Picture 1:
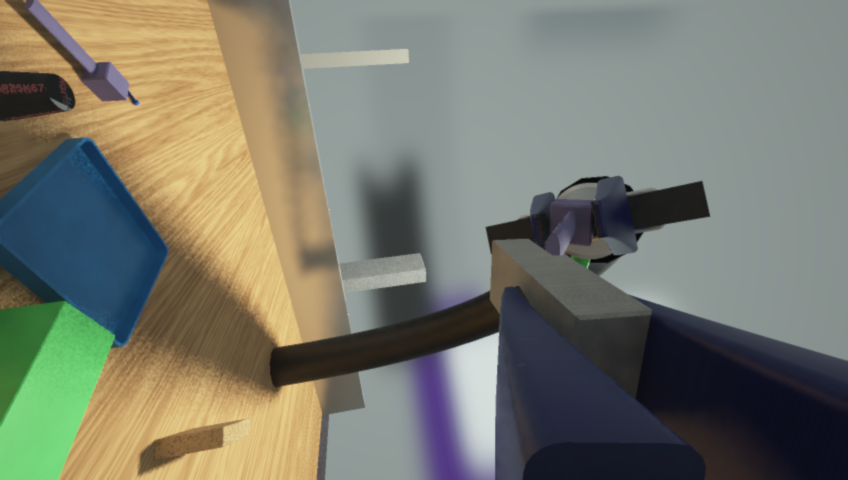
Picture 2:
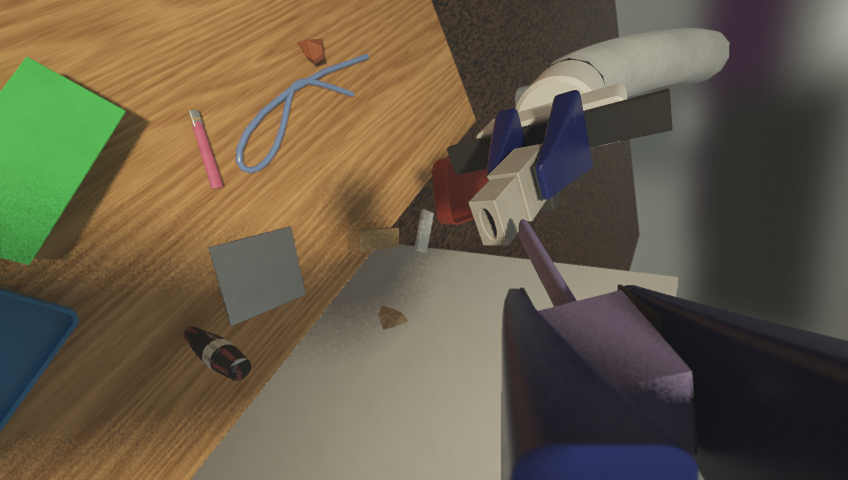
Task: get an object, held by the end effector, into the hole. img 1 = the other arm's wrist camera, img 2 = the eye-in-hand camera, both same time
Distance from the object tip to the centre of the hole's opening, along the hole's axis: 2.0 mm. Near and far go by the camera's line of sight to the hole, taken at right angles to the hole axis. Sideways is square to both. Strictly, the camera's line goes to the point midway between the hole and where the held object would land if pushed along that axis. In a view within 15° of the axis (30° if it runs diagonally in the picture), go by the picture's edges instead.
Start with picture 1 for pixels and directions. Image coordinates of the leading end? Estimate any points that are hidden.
(552, 253)

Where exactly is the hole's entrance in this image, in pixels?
(508, 269)

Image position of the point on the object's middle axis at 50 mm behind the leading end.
(568, 227)

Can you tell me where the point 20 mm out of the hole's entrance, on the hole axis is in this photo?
(490, 250)

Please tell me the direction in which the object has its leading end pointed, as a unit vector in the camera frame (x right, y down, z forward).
[-0.46, 0.20, -0.86]

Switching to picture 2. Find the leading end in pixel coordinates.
(526, 235)

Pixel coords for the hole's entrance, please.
(488, 224)

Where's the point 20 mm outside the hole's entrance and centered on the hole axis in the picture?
(464, 252)

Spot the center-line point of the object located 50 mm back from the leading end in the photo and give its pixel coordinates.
(570, 314)

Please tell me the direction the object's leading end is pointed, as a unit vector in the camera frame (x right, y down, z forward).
[0.04, -0.41, 0.91]

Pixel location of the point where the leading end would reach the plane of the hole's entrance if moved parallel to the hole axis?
(528, 232)

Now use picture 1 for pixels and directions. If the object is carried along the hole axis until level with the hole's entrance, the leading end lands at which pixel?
(555, 254)

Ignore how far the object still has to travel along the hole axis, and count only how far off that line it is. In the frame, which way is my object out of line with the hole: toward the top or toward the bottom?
top

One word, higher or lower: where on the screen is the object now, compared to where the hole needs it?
higher

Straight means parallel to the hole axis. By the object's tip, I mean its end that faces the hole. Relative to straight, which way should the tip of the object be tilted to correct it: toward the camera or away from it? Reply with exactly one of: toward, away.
away

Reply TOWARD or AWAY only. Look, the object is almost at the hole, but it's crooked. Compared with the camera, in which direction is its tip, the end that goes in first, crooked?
TOWARD

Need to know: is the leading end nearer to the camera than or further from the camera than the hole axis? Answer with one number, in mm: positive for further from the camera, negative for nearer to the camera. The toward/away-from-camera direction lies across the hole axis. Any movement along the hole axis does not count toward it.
10

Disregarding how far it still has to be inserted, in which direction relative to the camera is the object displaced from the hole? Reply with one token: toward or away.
away

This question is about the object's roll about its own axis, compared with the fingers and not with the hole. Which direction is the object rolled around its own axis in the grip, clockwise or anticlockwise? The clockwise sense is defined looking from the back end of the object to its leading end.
Anticlockwise

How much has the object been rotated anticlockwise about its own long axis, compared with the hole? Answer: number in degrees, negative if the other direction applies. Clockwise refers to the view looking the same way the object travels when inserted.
-1

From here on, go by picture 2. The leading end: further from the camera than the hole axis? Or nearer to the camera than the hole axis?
Nearer

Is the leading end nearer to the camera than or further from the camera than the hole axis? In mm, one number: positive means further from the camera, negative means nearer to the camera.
-8
